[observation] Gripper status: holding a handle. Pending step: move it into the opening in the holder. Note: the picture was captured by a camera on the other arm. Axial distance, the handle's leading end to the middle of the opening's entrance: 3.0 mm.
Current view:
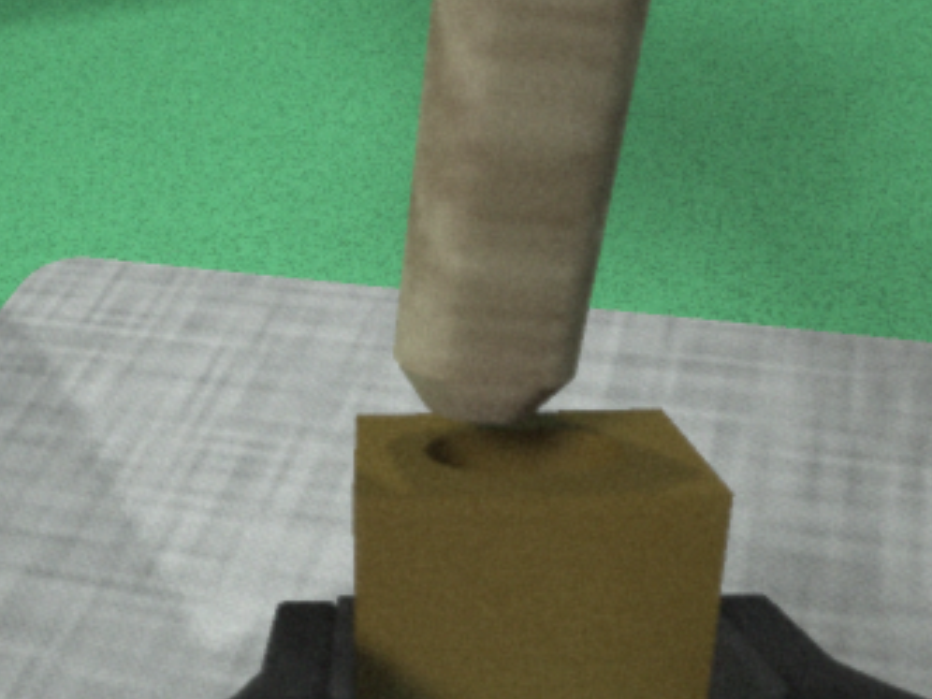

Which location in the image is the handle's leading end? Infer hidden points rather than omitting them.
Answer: [477, 407]

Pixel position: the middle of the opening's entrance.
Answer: [523, 449]

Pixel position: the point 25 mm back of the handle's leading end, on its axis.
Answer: [526, 89]

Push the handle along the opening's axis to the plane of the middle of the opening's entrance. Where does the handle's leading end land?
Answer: [476, 441]

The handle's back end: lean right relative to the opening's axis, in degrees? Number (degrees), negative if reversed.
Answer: 7

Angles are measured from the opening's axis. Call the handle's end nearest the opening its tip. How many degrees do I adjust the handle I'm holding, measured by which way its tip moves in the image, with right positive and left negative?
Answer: 7°

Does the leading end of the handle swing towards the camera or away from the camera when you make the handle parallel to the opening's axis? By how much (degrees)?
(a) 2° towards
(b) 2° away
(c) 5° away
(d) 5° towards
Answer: d

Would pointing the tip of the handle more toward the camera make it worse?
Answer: No

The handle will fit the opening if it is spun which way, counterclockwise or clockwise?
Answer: clockwise

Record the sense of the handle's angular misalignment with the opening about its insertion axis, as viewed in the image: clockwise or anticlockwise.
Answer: anticlockwise

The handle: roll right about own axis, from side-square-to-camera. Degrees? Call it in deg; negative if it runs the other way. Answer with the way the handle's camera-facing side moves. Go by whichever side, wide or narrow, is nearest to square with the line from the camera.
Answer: 11

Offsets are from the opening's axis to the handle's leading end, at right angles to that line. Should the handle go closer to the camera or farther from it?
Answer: Closer

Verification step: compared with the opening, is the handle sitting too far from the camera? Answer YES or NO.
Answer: YES
